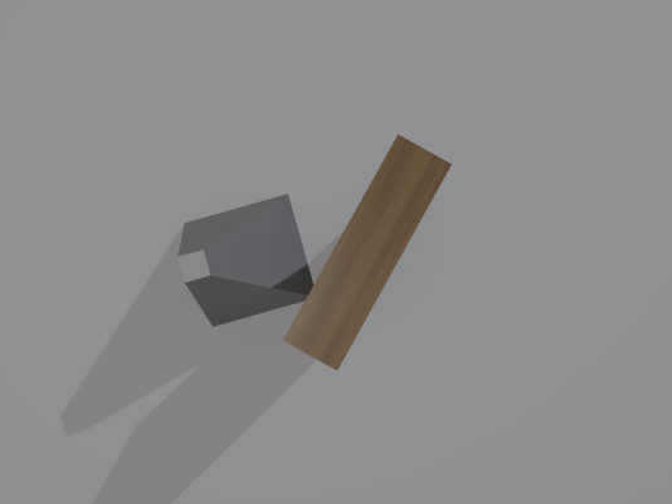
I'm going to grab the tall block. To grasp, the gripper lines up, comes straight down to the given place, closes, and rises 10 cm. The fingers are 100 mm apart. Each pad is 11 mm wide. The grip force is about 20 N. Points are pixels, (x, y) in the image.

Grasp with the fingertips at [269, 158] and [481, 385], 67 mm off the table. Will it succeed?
Yes
